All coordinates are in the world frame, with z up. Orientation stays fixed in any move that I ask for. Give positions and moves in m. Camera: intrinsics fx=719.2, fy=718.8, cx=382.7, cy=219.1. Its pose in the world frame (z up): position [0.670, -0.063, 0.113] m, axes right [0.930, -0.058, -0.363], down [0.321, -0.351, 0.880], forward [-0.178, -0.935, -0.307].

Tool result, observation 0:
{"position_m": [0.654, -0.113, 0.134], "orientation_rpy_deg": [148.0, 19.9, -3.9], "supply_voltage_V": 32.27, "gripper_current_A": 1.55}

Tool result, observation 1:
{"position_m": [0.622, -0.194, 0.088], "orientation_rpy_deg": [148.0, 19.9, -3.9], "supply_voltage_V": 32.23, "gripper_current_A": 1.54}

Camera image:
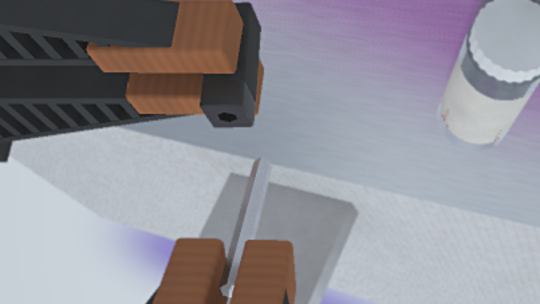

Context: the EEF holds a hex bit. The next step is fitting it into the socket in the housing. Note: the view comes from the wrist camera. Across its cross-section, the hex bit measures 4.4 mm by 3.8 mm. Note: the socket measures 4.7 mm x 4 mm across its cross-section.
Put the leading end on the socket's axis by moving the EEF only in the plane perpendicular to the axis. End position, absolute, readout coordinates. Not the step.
[0.615, -0.187, 0.091]
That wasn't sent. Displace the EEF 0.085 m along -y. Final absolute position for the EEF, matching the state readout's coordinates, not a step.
[0.622, -0.279, 0.088]
